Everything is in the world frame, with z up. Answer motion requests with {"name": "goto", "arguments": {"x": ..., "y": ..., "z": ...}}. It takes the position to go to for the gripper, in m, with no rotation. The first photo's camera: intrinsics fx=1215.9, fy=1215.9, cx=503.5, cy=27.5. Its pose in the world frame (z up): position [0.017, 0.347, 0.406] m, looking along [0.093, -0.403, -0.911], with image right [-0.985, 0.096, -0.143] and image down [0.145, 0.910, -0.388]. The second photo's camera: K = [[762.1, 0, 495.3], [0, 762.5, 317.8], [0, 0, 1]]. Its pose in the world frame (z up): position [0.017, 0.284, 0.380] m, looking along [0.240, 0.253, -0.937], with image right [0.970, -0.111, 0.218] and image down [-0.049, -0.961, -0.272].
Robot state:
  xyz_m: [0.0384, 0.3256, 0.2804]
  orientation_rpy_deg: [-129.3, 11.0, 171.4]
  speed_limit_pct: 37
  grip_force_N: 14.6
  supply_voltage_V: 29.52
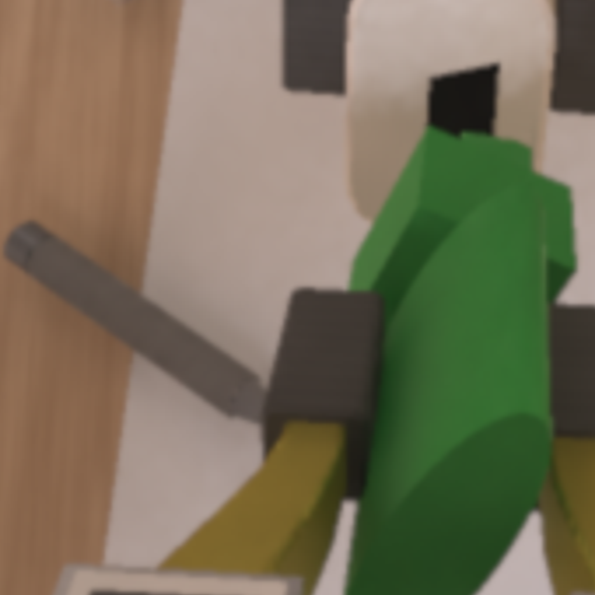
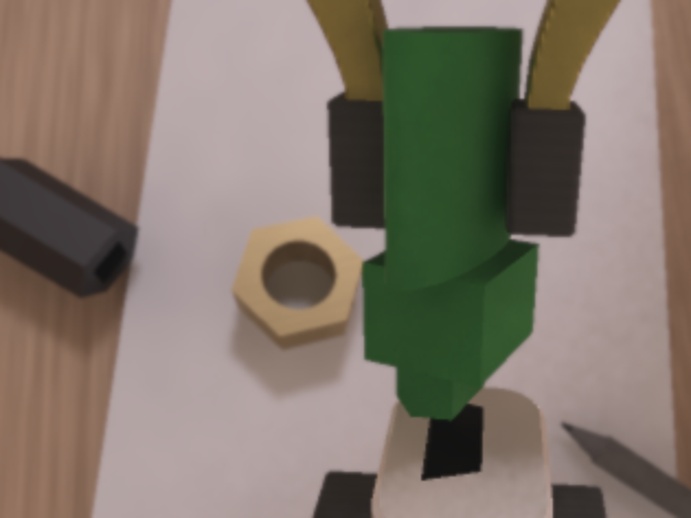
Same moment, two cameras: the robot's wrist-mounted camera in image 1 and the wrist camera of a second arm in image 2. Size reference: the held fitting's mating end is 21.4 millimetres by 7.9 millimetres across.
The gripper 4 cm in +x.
{"name": "goto", "arguments": {"x": 0.0784, "y": 0.3256, "z": 0.2804}}

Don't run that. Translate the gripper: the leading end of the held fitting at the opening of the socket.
{"name": "goto", "arguments": {"x": 0.0387, "y": 0.3198, "z": 0.2785}}
